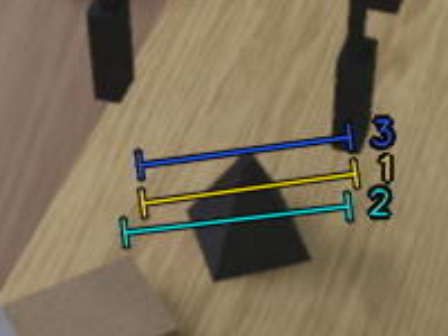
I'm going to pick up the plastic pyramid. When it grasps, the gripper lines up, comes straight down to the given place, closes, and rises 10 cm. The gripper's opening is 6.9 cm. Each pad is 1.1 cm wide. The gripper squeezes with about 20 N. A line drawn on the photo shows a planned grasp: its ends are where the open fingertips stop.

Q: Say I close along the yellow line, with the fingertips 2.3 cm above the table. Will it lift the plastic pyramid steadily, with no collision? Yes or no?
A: Yes
